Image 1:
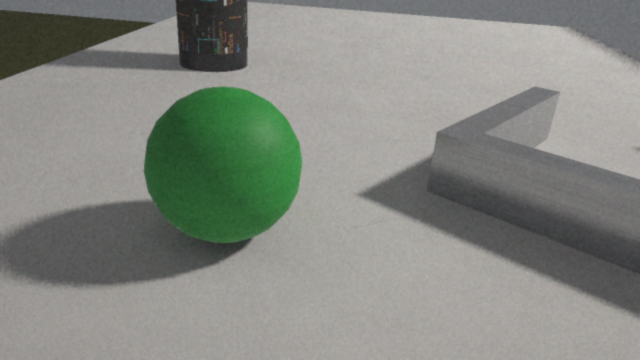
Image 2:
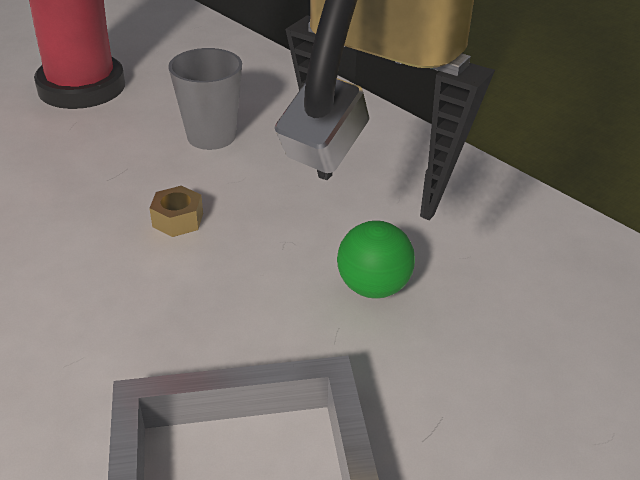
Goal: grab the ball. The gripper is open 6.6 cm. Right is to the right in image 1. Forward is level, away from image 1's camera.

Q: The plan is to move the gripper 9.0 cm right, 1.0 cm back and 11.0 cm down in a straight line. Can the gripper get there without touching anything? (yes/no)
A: no
